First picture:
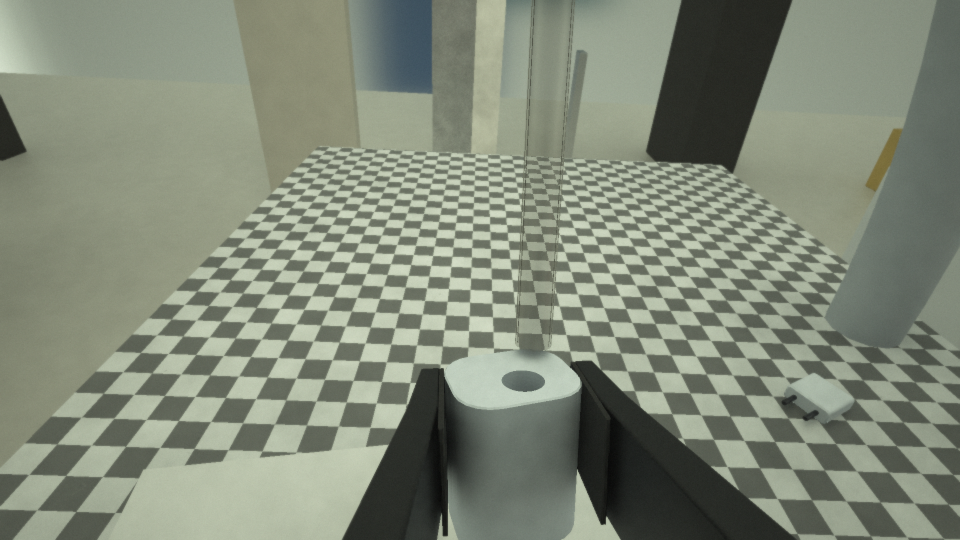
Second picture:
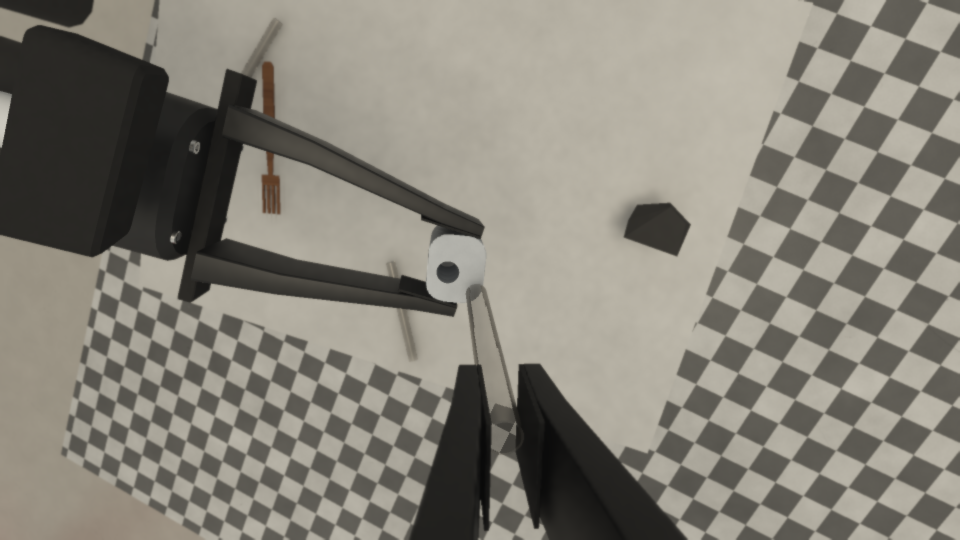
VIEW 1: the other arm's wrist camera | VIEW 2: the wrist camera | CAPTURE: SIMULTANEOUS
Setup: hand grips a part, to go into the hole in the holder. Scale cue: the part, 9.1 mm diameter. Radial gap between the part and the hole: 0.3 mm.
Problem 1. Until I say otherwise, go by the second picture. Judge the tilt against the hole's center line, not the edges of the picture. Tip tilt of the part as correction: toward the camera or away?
As correction, the tip should be tilted 2° away from the camera.
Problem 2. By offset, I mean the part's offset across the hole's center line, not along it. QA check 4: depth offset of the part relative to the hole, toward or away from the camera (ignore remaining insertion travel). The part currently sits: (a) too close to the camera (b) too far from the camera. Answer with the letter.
b
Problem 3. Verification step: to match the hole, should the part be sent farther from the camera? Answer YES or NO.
NO
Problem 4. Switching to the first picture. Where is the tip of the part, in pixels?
(533, 343)
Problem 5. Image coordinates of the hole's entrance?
(523, 380)
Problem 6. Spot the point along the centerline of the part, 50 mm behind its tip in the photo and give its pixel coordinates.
(545, 137)
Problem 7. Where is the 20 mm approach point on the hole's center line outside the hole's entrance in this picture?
(524, 295)
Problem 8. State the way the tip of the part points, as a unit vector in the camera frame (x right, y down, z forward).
[-0.03, 0.97, 0.26]
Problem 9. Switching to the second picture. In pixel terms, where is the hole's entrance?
(447, 272)
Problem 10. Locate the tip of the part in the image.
(476, 293)
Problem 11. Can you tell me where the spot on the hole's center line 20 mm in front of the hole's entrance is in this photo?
(448, 285)
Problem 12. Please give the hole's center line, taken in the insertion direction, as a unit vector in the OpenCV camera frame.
[-0.07, -0.24, 0.97]
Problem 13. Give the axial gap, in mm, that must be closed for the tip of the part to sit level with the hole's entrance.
2.2 mm
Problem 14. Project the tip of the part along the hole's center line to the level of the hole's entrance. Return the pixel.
(476, 292)
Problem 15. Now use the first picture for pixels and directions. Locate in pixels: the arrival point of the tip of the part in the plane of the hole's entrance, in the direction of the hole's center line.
(532, 352)
